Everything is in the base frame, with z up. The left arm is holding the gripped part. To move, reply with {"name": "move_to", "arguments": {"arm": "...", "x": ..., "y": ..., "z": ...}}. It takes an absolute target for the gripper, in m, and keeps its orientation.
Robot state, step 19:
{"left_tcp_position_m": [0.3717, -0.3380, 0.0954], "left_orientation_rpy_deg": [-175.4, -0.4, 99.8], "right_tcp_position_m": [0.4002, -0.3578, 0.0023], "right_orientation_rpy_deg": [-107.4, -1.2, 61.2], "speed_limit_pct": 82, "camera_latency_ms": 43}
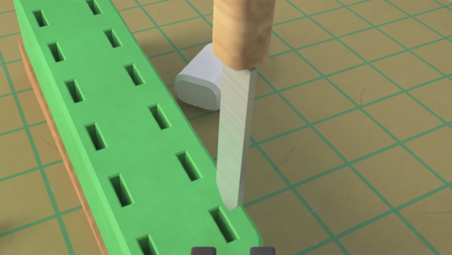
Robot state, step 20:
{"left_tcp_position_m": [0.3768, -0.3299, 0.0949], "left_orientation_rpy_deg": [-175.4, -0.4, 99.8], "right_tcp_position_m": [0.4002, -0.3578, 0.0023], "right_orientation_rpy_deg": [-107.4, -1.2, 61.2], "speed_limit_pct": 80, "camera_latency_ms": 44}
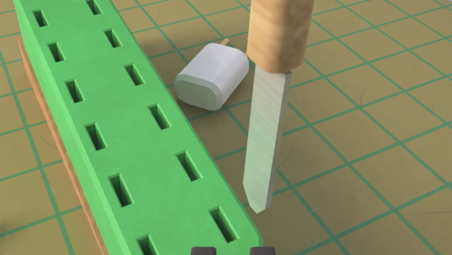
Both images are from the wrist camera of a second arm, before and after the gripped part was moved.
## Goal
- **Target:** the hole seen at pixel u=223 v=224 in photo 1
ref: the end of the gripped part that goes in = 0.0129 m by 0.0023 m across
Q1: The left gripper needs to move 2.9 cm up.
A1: {"name": "move_to", "arguments": {"arm": "left", "x": 0.3768, "y": -0.3299, "z": 0.1239}}
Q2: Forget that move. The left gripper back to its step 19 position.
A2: {"name": "move_to", "arguments": {"arm": "left", "x": 0.3717, "y": -0.3380, "z": 0.0954}}
